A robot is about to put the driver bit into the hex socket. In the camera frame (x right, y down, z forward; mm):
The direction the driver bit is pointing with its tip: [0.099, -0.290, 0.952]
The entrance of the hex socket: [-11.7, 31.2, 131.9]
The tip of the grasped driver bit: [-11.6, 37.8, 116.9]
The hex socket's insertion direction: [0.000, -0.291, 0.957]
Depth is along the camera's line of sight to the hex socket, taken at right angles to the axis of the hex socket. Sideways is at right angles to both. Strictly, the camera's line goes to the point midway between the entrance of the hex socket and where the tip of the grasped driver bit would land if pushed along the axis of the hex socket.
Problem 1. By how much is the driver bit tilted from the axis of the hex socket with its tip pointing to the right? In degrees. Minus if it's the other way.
6
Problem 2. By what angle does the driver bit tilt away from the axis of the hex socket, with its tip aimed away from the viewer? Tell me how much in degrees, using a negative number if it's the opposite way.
-1
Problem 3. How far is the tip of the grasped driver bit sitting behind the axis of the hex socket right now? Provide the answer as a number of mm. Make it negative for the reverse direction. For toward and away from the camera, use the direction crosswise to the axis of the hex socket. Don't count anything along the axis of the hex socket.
2
